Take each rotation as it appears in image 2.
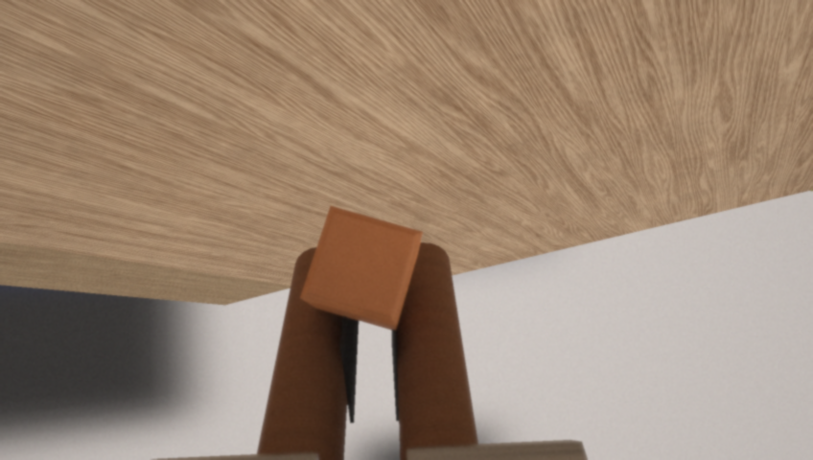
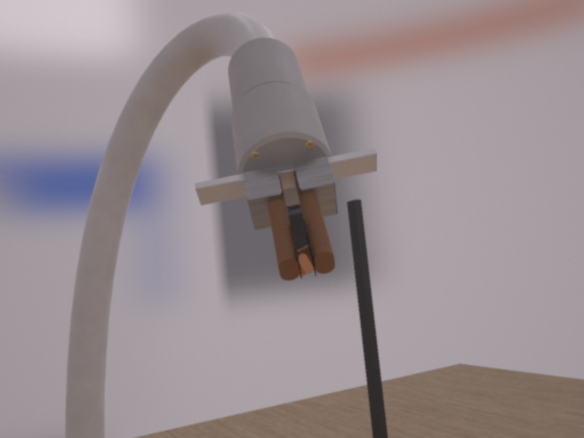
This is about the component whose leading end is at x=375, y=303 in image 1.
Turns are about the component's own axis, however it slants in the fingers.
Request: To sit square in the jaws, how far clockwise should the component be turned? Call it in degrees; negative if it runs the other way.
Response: 18.5

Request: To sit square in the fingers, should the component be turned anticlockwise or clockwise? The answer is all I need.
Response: clockwise
